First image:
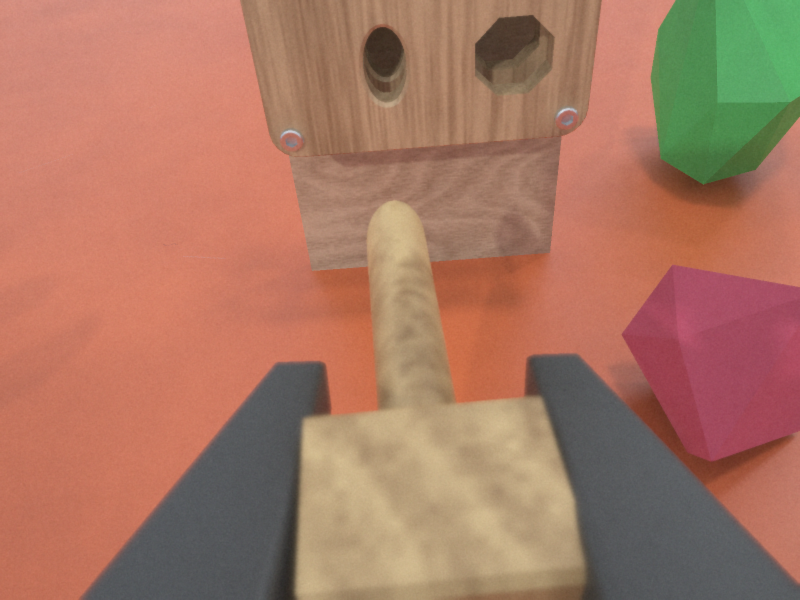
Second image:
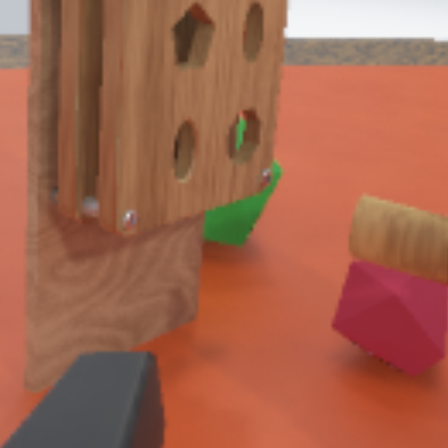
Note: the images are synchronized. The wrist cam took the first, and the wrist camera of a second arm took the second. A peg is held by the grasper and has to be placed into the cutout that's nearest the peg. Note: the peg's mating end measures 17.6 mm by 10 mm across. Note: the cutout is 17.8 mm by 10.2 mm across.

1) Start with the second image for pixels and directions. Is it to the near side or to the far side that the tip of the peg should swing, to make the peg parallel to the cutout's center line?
Far side
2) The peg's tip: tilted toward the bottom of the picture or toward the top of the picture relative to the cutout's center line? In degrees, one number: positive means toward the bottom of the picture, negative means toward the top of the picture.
0.8
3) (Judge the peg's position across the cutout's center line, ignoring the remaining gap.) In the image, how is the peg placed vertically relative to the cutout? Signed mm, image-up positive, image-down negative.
-6.8 mm
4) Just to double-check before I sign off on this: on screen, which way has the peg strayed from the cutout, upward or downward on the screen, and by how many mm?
Downward, 6.8 mm
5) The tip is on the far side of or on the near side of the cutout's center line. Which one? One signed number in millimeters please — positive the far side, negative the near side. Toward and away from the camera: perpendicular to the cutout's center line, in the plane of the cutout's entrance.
2.7
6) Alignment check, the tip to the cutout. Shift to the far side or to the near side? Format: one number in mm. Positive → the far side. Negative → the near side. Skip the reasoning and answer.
-2.7
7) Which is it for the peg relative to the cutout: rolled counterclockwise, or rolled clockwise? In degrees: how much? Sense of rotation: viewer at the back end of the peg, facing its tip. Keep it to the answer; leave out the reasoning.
Clockwise, 1.2 degrees
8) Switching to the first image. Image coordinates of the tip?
(396, 245)
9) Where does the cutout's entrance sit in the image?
(384, 67)
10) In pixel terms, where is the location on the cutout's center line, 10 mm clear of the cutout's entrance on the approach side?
(385, 84)
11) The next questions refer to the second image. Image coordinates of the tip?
(358, 226)
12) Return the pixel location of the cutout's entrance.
(185, 151)
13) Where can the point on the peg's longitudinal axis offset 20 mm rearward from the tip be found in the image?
(426, 245)
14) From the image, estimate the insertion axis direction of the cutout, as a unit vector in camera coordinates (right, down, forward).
[-0.83, -0.27, 0.49]
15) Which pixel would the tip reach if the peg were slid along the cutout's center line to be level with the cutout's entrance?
(185, 174)
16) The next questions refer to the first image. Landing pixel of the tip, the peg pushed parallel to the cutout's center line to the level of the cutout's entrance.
(389, 97)
